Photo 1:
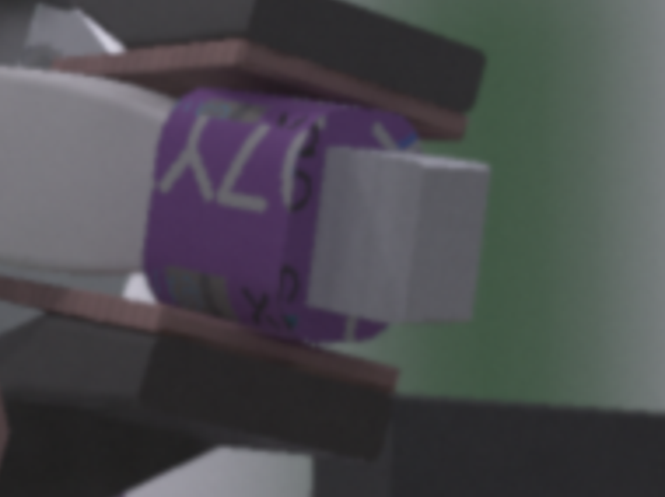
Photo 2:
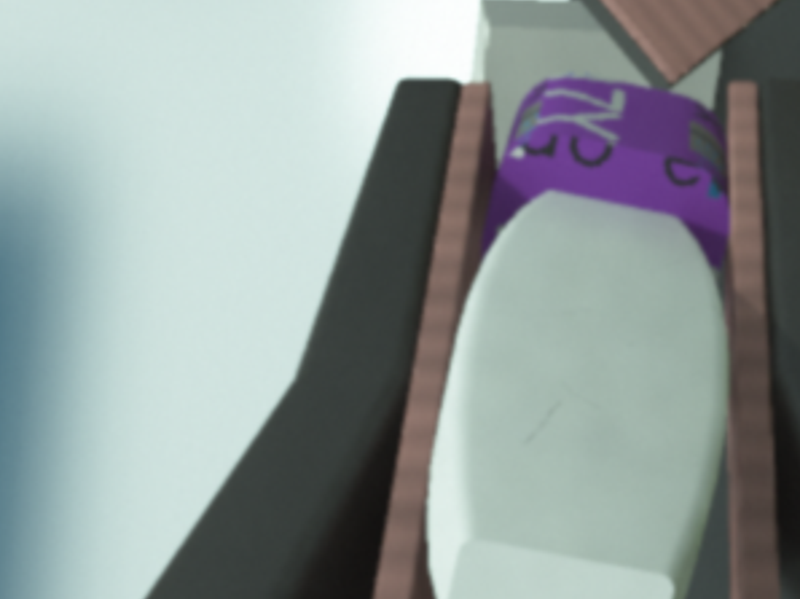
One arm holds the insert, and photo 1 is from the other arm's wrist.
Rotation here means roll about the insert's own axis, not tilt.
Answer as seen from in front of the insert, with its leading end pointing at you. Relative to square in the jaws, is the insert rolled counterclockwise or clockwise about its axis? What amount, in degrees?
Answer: Counterclockwise, 12°
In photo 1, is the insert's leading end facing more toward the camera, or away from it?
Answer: Toward
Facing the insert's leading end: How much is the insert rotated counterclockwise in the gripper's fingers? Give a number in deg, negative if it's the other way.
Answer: 12
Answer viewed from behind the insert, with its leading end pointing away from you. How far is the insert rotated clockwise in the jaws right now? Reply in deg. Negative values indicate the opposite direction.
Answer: 12
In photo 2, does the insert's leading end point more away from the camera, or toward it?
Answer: Away
